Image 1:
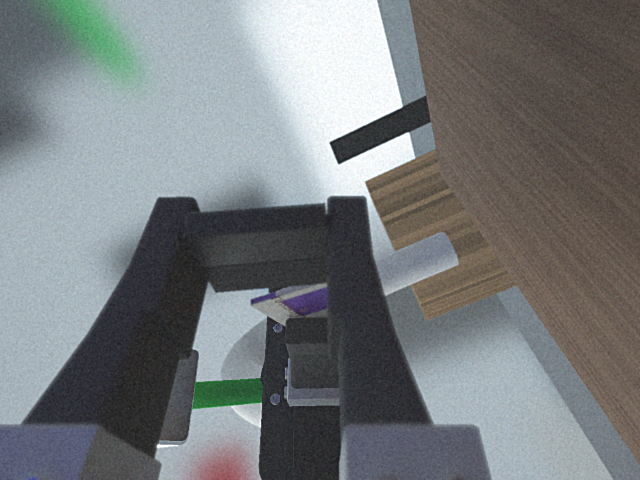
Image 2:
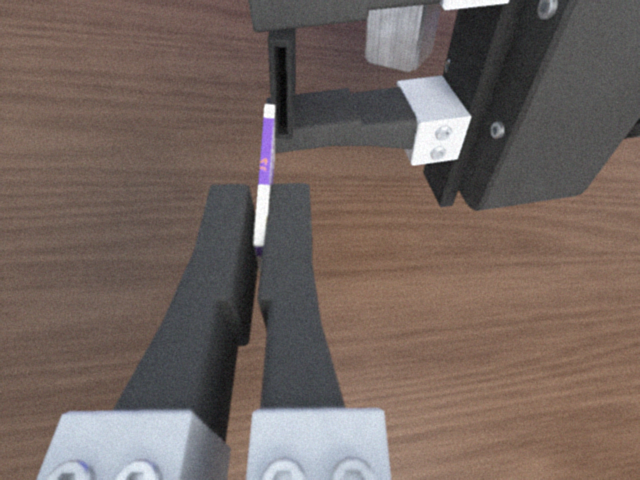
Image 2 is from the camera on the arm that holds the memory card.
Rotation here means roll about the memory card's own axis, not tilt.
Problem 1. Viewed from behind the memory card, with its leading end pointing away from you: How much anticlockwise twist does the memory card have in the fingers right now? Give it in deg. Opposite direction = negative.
-8
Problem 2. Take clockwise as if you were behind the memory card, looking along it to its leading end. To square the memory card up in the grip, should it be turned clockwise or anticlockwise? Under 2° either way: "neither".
anticlockwise
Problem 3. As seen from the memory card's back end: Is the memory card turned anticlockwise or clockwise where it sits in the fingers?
clockwise
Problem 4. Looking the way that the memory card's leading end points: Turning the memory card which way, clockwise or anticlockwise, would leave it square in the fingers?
anticlockwise
